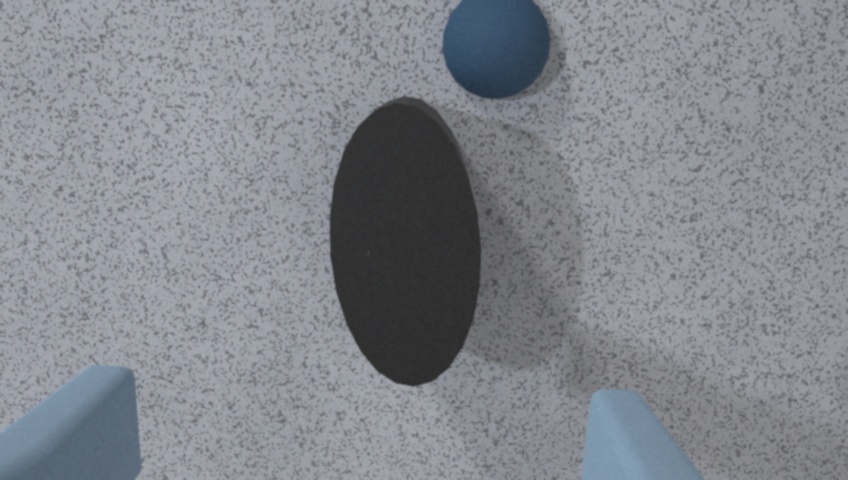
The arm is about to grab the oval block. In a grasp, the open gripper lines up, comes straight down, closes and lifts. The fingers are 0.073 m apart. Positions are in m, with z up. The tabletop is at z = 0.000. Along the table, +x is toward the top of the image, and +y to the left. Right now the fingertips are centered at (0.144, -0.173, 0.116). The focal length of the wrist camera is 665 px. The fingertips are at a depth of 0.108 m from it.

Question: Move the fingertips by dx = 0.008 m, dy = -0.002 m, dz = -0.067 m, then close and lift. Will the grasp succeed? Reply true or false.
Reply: false

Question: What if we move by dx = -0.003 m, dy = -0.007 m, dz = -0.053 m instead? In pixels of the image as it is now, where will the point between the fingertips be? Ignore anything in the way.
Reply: (413, 327)

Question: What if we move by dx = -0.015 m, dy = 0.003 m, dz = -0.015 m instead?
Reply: (357, 463)

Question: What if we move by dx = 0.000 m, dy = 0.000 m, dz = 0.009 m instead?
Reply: (354, 465)
